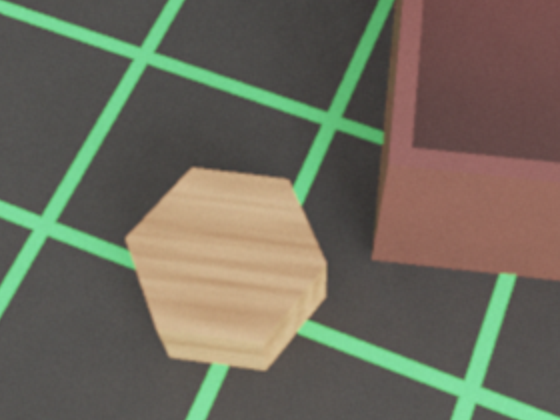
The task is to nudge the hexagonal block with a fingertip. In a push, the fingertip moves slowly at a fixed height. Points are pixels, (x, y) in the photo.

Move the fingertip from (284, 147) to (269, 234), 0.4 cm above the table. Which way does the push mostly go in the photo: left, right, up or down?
down

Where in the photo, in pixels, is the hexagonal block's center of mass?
(228, 269)

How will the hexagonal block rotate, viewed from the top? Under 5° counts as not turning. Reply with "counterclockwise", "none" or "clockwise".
clockwise
